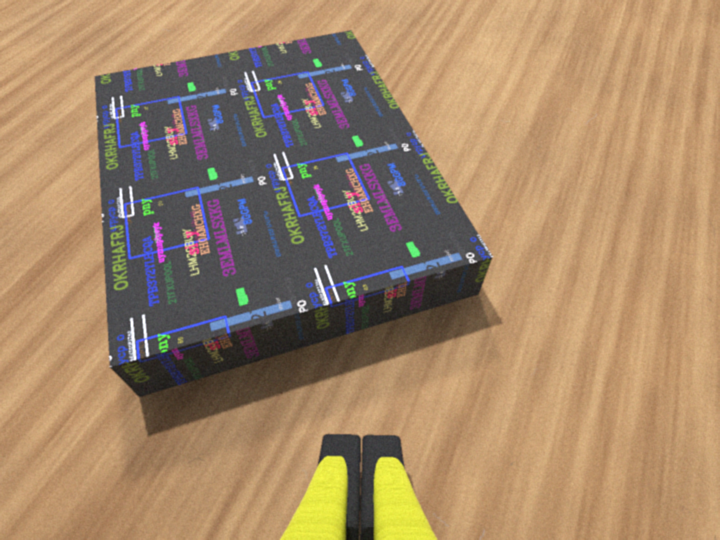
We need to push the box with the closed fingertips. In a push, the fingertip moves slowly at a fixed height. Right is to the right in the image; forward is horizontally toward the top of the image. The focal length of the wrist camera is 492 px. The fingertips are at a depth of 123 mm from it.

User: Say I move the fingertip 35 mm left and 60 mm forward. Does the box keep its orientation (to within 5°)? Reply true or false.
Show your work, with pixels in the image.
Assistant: The push goes from [361, 457] to [250, 264].
In the image, it goes mostly up.
The center of mass is at [267, 174]. Projected to the push's height, it's at [269, 180].
The push's line passes left of the center of mass.
Pushing up, left of the center of mass, turns it clockwise.
Answer: false
